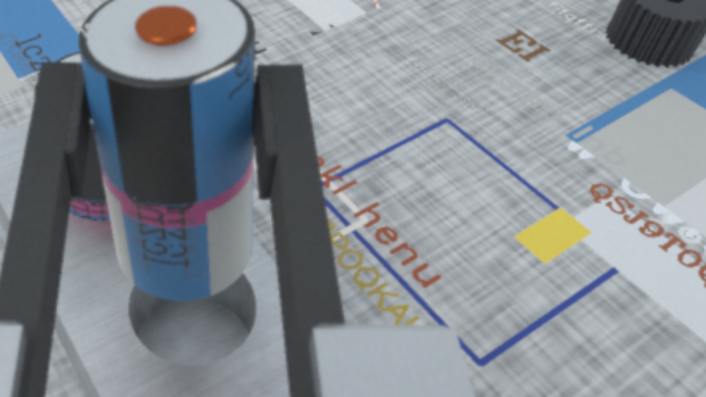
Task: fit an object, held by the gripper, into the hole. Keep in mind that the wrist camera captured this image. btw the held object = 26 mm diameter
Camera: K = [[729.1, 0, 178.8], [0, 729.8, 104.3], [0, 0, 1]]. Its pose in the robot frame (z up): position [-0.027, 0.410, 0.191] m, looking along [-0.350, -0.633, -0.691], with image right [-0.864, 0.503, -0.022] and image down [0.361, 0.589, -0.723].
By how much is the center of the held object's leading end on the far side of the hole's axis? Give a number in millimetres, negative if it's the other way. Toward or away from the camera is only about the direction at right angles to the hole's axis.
0.0

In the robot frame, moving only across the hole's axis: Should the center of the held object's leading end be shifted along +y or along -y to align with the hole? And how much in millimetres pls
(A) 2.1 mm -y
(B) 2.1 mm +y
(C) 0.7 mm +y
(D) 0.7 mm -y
C

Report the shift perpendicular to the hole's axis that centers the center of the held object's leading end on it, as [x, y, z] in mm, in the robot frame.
[-1.1, 0.7, 0.0]

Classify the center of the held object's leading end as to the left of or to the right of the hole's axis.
left

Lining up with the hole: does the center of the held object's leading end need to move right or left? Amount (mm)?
right, 1.3 mm

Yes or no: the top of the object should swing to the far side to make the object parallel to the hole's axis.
no

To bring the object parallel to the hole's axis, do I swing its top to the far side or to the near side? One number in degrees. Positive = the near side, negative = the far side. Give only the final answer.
3

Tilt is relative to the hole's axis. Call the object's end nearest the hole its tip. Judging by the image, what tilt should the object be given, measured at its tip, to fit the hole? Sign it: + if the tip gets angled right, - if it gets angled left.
-2°

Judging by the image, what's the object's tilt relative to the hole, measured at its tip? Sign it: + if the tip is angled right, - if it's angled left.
2°

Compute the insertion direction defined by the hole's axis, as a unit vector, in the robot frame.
[0.00, 0.00, -1.00]

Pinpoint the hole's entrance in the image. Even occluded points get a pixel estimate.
(192, 304)

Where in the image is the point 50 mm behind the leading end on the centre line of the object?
(166, 28)

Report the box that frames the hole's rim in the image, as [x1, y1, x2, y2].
[128, 251, 256, 364]

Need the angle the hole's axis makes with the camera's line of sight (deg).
31 degrees

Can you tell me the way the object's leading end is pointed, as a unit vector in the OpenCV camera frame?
[0.06, 0.75, 0.65]

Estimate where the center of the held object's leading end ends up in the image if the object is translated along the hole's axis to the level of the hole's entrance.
(186, 304)

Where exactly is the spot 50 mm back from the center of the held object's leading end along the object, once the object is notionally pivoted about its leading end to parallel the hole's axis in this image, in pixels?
(178, 38)

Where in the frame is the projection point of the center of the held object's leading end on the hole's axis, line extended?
(191, 243)
